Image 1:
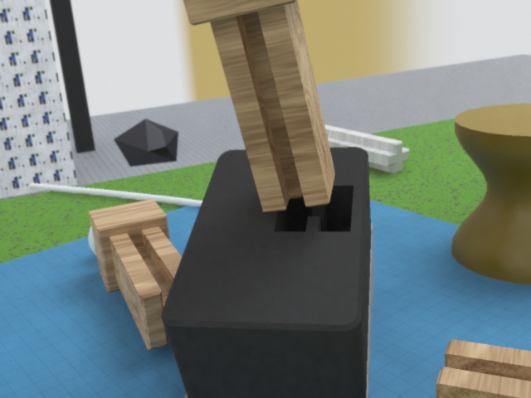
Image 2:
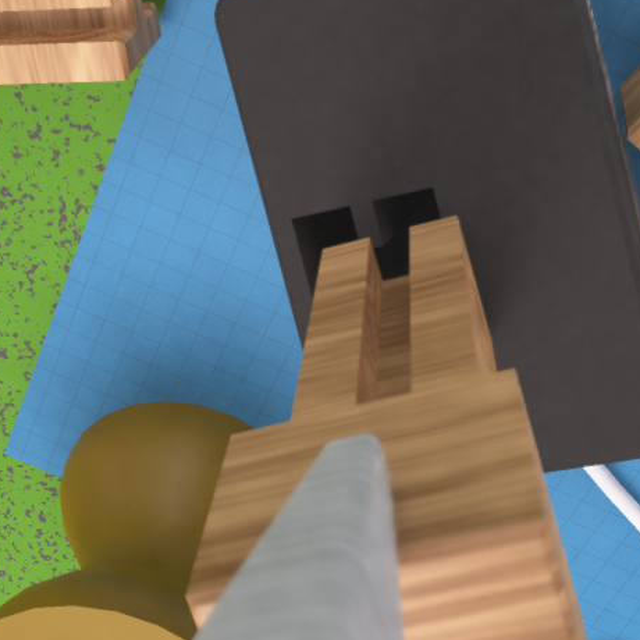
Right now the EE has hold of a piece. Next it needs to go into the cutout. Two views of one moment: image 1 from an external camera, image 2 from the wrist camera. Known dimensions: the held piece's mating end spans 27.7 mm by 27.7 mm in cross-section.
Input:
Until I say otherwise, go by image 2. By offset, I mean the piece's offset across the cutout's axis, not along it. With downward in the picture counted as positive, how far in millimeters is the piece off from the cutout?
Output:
+2.1 mm
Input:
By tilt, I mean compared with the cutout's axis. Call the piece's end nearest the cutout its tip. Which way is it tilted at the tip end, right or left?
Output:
left
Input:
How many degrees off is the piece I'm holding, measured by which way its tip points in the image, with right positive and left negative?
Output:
-11°
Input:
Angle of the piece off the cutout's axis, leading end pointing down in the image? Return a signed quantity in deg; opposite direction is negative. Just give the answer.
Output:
-8
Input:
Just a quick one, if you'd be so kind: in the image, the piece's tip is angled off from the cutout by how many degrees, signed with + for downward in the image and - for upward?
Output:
-8°
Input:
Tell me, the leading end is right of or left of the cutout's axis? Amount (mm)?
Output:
6.8 mm right
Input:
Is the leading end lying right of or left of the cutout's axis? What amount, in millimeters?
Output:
6.8 mm right
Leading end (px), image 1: (301, 194)
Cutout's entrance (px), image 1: (315, 207)
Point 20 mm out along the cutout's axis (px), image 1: (311, 168)
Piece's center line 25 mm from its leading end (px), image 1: (287, 140)
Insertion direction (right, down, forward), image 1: [0.13, 0.79, 0.60]
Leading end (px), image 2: (407, 292)
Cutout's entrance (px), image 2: (379, 275)
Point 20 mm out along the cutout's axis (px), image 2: (357, 300)
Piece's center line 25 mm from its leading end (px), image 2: (408, 345)
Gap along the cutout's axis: 4.2 mm
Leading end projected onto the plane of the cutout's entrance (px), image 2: (411, 287)
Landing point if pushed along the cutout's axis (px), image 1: (301, 202)
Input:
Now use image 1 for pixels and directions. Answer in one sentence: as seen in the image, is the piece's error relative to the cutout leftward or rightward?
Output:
Its error is leftward.
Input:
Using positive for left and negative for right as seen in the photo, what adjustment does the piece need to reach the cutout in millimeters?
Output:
-5.3 mm
